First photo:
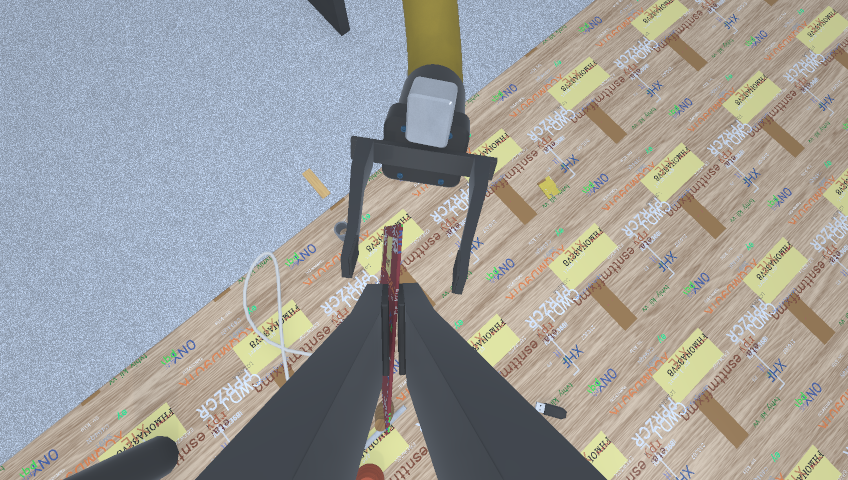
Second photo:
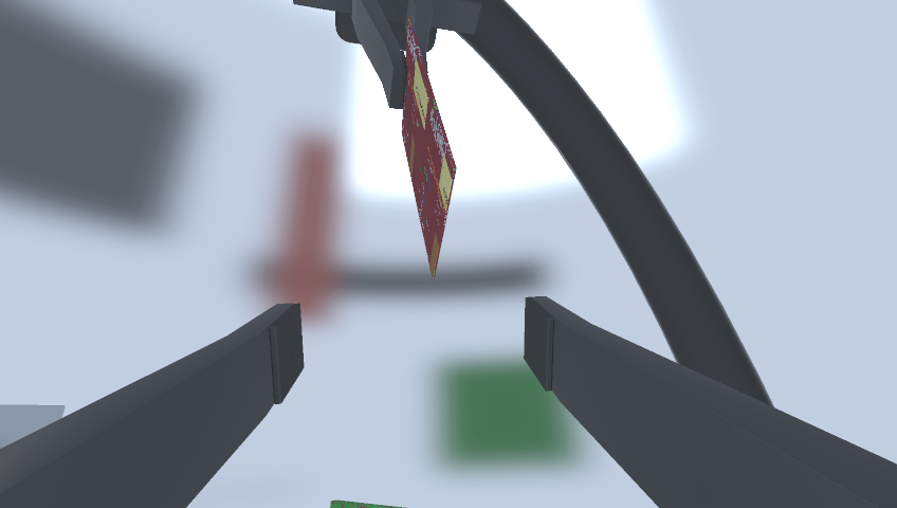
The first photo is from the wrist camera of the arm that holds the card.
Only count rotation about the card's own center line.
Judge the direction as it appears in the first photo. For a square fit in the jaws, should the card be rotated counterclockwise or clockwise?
Counterclockwise
